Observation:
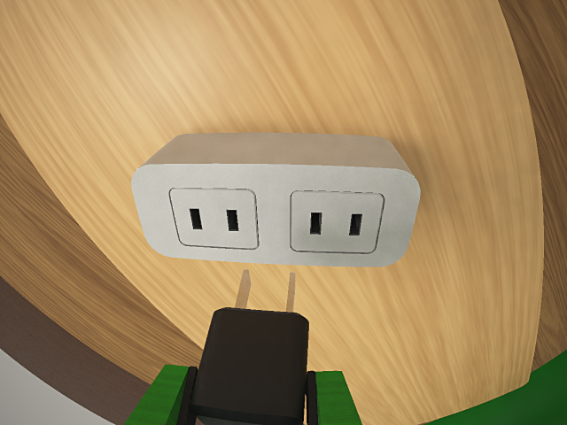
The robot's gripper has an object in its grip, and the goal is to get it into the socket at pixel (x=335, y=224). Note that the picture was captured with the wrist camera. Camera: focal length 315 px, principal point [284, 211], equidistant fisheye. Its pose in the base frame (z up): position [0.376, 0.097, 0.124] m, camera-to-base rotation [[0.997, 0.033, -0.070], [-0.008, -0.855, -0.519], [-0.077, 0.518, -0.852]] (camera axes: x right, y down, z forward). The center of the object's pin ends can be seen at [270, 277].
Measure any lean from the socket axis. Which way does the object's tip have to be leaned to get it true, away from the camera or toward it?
Away

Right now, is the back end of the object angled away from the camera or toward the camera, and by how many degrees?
Away from the camera, 7.1 degrees

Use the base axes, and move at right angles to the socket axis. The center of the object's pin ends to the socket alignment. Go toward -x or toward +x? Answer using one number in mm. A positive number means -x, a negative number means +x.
-18.9

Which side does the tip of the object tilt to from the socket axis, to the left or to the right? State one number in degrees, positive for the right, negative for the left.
0.7

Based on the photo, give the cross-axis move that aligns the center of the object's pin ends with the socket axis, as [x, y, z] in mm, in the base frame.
[18.9, 5.5, 0.0]

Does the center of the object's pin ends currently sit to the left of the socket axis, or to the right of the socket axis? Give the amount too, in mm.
left, 18.9 mm

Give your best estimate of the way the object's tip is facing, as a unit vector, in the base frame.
[0.01, 0.12, -0.99]

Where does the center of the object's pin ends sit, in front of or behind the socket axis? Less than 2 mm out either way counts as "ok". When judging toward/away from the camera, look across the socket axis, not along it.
behind

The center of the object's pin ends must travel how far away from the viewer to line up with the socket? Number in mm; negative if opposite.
-5.5
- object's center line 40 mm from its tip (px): [248, 420]
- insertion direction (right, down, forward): [0.08, -0.52, 0.85]
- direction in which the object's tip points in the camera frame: [0.09, -0.62, 0.78]
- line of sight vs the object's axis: 51.0°
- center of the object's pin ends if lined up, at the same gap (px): [340, 265]
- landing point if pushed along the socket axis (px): [276, 236]
